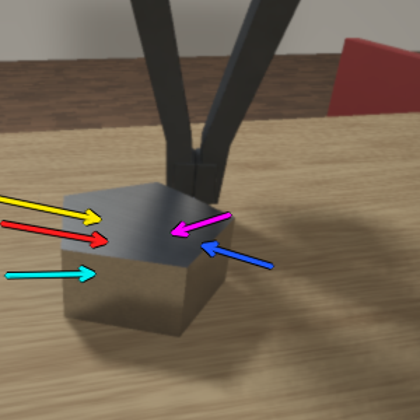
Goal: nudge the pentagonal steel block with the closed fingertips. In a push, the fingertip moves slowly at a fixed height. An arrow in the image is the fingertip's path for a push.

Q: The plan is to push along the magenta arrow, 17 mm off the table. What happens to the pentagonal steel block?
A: It slides along with almost no turn.
